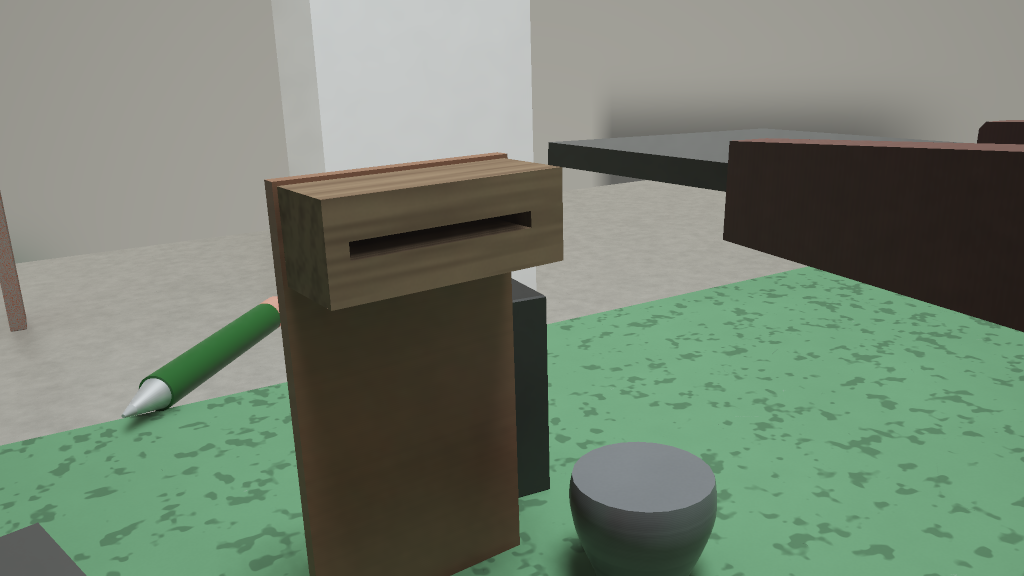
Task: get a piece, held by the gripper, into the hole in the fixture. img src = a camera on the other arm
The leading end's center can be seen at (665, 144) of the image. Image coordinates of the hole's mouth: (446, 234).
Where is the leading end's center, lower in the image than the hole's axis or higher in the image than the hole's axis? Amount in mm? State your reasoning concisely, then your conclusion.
Leading end at (665, 144), hole at (446, 234)
Gap along the axis ≈ 66.6 mm
Pushed straight in, it lands at (444, 122)
Its miss has a component of 109.4 px toward the top of the picture
Scale that way ≈ 4.49 px/mm
Offset = 109.4 / 4.49 = 24.4 mm
=> Higher, 24.4 mm
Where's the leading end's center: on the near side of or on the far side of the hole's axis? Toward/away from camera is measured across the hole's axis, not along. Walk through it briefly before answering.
Leading end at (665, 144), hole at (446, 234)
Gap along the axis ≈ 66.6 mm
Pushed straight in, it lands at (444, 122)
Its miss has a component of 23.2 px to the near side
Scale that way ≈ 3.8 px/mm
Offset = 23.2 / 3.8 = 6.1 mm
=> Near side
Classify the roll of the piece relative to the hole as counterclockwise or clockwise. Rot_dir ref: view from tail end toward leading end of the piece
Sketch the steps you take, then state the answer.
Across its leading end, its midline runs from (664, 155) to (665, 134)
Matched to the hole, that would run from (665, 154) to (665, 134)
So it's rolled about 2° clockwise
=> Clockwise
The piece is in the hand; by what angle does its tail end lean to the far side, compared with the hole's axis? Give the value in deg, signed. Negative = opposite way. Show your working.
If it were straight, the piece would be seen about 46° from end-on
It's seen about 46° from end-on
Its tail end leans 46 - 46 = 0°
=> 0
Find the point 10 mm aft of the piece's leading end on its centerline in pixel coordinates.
(714, 149)
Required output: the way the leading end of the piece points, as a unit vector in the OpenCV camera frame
[-0.58, -0.21, 0.78]
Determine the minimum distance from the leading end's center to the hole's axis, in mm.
25.1 mm
